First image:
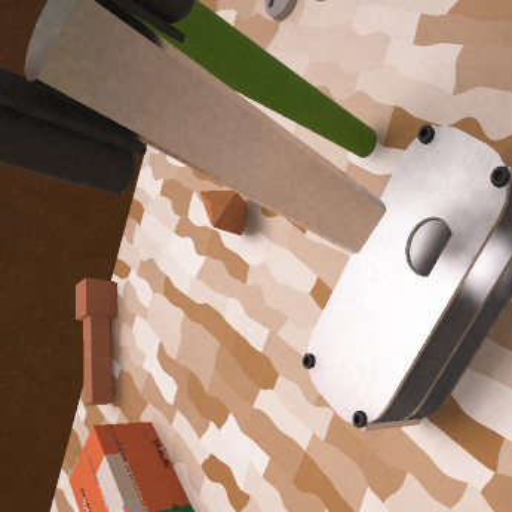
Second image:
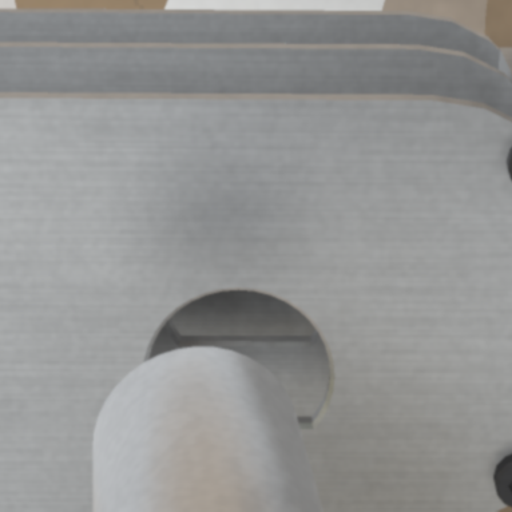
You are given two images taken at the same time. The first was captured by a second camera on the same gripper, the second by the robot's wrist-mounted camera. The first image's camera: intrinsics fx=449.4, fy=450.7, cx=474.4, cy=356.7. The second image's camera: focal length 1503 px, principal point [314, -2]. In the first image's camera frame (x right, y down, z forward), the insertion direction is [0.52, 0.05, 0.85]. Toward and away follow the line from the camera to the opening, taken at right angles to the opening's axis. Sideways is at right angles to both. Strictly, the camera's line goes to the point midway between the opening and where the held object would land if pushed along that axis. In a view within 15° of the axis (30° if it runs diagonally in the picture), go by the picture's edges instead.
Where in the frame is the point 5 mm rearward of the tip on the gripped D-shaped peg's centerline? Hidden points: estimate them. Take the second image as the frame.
[201, 476]
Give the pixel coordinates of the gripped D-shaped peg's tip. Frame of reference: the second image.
[196, 442]
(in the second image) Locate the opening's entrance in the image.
[238, 376]
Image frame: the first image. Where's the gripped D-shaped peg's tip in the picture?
[362, 224]
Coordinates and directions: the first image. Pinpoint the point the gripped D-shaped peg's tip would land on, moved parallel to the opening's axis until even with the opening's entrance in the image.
[413, 245]
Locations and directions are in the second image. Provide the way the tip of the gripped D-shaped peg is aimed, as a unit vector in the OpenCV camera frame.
[-0.14, -0.20, 0.97]
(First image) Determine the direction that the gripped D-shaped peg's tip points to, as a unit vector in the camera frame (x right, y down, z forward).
[0.47, 0.18, 0.86]
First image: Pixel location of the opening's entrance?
[428, 246]
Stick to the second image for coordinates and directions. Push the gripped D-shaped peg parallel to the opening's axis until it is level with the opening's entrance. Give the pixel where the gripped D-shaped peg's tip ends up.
[212, 322]
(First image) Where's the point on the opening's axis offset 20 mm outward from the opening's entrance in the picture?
[379, 225]
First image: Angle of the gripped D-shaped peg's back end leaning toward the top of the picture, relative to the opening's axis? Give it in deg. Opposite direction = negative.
8
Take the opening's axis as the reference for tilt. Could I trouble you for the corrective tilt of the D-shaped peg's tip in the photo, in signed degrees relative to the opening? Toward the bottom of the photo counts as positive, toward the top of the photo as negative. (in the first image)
-8°
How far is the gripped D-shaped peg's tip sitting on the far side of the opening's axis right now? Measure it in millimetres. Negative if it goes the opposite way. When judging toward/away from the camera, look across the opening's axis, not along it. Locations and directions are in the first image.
5.6
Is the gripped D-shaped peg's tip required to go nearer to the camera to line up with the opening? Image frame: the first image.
Yes
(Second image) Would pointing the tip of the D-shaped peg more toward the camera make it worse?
No
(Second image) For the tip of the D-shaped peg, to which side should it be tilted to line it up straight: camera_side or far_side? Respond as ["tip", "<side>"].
["tip", "camera_side"]
